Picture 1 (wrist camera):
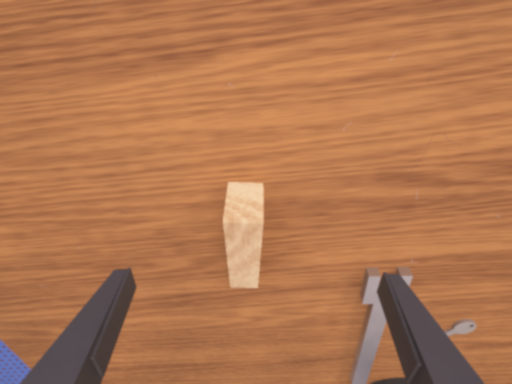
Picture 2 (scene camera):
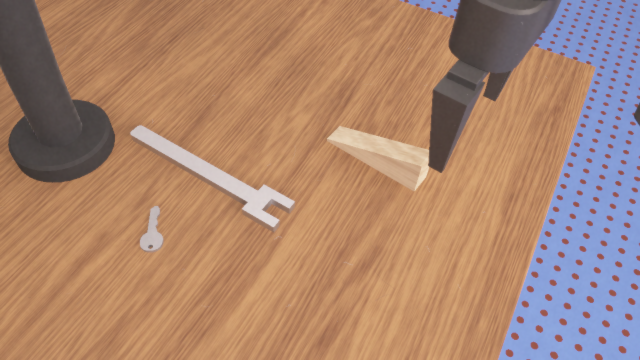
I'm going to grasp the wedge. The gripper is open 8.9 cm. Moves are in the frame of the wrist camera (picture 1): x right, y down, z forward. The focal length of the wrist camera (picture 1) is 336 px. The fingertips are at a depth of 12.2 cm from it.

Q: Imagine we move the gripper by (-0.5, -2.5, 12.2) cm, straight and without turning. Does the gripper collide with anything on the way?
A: Yes.

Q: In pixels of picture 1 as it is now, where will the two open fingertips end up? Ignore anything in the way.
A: (187, 200) and (310, 202)

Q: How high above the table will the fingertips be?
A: -1.8 cm

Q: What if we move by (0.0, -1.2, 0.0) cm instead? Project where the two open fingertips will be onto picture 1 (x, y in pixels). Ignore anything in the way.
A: (134, 243) and (379, 247)

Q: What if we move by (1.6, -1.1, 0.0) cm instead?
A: (178, 247) and (424, 251)

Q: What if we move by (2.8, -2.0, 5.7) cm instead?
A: (225, 211) and (393, 214)
